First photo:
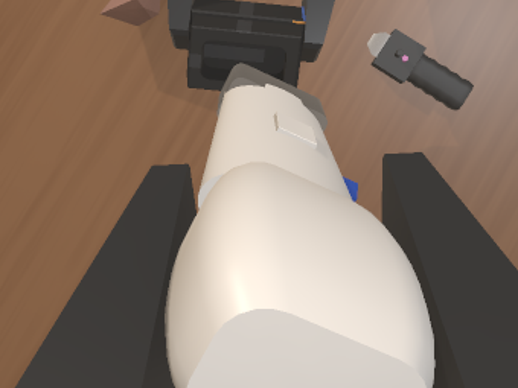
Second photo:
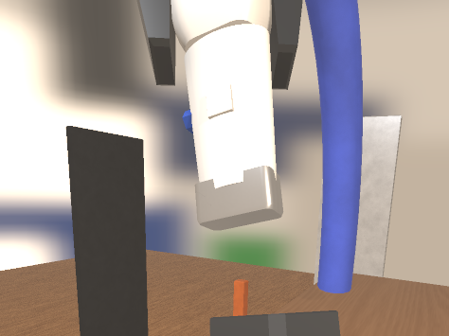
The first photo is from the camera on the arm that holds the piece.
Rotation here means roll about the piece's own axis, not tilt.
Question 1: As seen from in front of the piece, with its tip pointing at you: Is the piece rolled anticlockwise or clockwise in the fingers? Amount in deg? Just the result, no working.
Anticlockwise, 30°

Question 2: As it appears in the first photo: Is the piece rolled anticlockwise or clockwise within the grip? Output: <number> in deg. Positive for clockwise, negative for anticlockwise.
+30

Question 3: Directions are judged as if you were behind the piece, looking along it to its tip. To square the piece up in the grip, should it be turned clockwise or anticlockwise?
Anticlockwise
